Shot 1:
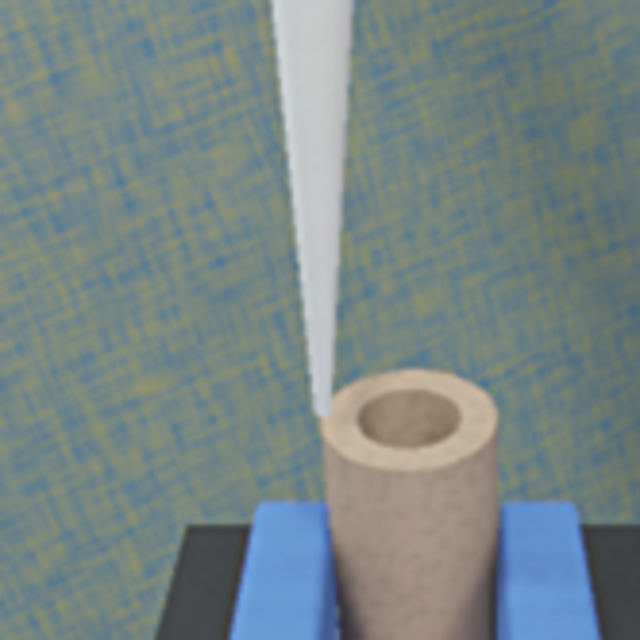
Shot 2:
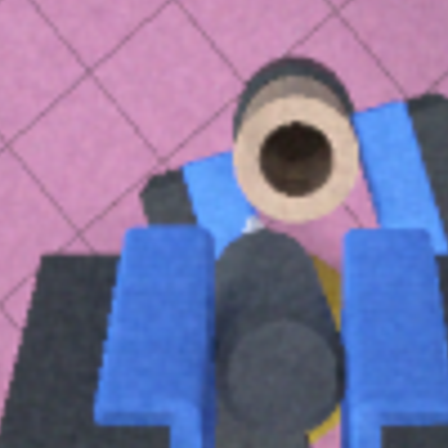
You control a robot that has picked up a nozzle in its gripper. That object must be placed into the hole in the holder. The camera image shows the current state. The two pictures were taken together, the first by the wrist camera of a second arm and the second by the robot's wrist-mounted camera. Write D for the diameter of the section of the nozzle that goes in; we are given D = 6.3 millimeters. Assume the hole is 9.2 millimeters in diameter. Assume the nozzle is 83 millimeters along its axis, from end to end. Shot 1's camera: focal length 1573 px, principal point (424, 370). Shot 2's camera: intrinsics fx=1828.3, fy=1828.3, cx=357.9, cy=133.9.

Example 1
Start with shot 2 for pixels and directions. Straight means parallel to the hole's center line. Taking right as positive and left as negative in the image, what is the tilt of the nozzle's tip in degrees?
-3°
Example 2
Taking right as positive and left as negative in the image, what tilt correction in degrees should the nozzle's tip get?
3°
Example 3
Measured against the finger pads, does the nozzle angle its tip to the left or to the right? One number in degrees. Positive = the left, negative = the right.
3
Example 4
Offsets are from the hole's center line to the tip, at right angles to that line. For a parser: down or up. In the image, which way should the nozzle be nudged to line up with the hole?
up
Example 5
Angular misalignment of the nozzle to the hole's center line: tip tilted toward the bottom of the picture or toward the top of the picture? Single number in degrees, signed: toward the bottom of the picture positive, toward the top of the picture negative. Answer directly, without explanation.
0
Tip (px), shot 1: (322, 412)
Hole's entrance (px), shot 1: (409, 418)
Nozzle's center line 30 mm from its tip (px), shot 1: (314, 72)
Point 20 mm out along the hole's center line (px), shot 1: (400, 212)
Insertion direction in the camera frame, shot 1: [0.03, 0.84, 0.54]
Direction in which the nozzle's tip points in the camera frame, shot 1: [-0.02, 0.83, 0.56]
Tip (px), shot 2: (252, 220)
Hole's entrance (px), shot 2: (296, 159)
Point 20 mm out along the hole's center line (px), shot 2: (297, 178)
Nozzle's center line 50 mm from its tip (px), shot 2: (267, 295)
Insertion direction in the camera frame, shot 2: [-0.04, -0.09, 1.00]
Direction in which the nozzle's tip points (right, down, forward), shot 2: [-0.08, -0.09, 0.99]
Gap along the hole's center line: 4 mm
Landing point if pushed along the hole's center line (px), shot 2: (253, 216)
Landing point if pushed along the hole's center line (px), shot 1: (326, 454)
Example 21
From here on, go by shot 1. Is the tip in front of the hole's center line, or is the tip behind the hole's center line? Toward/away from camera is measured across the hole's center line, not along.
In front
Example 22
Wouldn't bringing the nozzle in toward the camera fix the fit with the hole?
No
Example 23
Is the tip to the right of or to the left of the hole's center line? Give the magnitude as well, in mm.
Left, 7 mm
